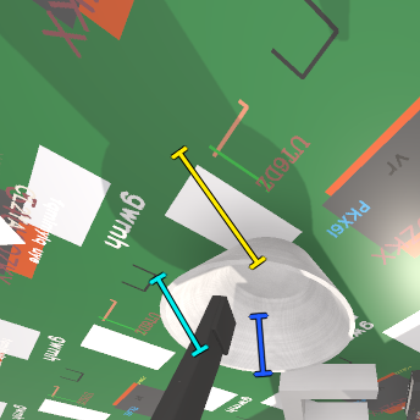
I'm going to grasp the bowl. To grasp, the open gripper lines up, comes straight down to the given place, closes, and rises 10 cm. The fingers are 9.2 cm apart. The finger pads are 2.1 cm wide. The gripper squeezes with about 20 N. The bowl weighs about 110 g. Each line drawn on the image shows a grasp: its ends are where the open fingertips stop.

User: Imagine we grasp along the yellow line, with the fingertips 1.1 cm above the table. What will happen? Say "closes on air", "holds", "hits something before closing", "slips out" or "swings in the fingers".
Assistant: swings in the fingers
